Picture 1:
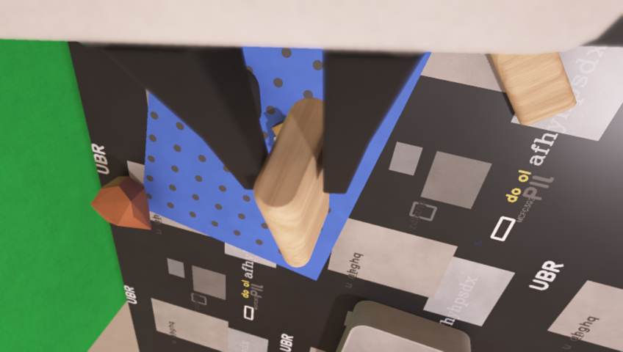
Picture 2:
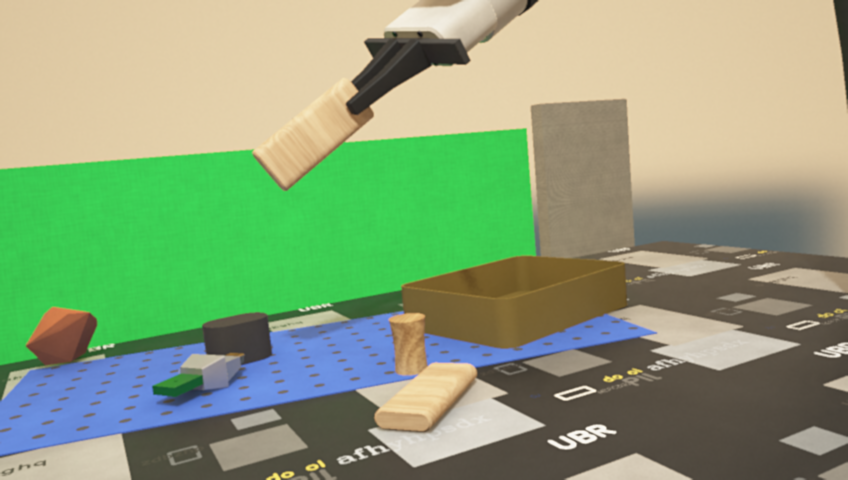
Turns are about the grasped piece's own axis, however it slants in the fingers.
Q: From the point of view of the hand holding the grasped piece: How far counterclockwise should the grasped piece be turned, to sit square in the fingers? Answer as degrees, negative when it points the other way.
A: 18
